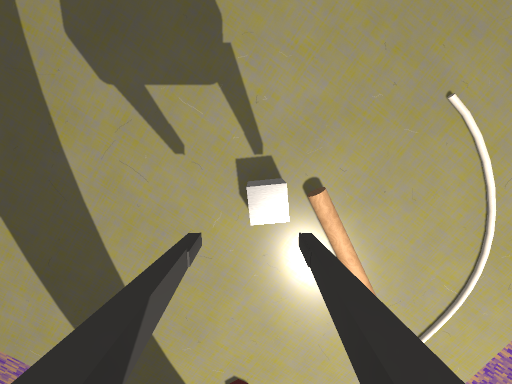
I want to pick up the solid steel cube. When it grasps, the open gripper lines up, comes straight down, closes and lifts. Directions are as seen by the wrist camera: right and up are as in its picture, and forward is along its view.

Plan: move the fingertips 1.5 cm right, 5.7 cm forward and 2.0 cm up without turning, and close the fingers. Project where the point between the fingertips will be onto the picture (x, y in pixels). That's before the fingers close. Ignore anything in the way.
(267, 204)

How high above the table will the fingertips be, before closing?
2.9 cm

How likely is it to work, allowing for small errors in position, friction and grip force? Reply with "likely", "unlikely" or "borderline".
likely

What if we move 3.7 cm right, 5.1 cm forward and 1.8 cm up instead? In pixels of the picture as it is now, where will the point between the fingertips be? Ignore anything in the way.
(292, 206)

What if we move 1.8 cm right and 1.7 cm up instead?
(277, 213)

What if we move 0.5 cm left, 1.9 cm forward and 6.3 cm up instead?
(244, 151)

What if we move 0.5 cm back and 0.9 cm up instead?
(250, 227)
